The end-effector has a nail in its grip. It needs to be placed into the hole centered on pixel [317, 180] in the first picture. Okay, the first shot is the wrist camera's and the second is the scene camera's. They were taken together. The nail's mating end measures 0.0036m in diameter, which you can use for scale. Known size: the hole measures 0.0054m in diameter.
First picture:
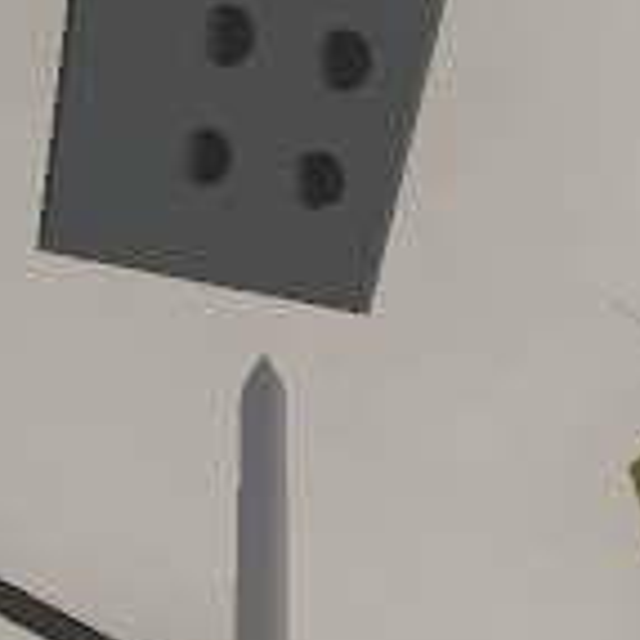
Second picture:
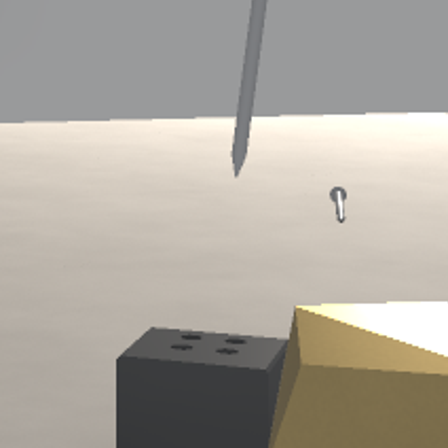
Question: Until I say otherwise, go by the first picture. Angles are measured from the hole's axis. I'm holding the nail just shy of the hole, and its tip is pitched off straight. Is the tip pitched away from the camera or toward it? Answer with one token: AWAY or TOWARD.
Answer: TOWARD
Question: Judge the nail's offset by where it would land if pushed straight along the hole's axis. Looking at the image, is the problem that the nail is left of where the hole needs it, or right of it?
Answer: It's left of it.
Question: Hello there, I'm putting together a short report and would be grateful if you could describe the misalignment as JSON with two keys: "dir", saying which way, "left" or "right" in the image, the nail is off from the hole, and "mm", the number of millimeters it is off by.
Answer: {"dir": "left", "mm": 5}
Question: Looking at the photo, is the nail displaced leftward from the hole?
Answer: Yes
